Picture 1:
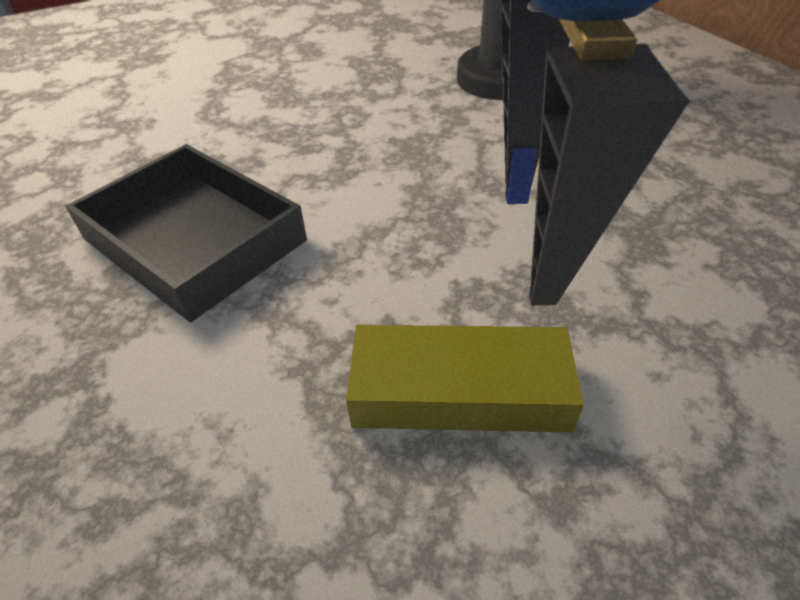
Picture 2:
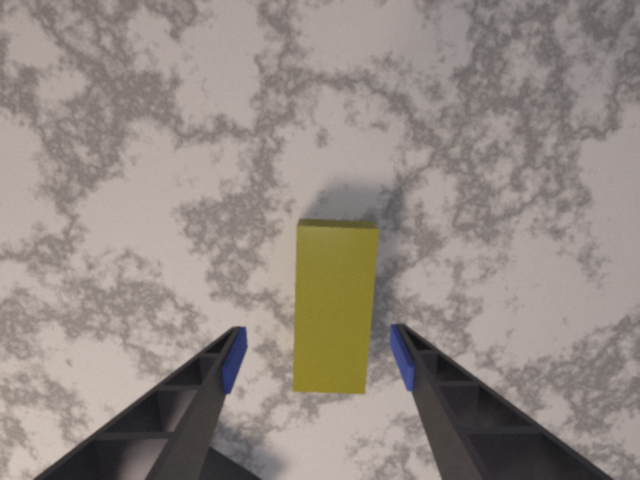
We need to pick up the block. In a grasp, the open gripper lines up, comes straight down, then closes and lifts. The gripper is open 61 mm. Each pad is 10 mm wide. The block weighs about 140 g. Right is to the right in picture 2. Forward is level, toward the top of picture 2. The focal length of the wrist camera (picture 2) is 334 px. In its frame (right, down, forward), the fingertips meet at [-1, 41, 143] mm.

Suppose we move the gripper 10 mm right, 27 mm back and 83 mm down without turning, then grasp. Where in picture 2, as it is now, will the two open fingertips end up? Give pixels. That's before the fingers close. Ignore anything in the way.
[288, 309] and [377, 308]

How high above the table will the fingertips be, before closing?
16 mm

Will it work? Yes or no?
Yes

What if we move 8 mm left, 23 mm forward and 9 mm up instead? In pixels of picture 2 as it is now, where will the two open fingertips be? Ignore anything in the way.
[219, 294] and [377, 291]

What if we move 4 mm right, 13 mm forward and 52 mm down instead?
[272, 269] and [379, 267]

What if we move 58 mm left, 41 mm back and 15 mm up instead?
[104, 445] and [252, 443]

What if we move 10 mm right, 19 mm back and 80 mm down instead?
[288, 300] and [378, 298]

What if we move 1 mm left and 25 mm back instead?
[247, 387] and [383, 384]

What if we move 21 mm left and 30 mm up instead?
[169, 381] and [347, 378]

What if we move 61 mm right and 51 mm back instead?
[383, 434] and [515, 432]

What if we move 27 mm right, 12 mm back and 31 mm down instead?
[312, 325] and [428, 323]
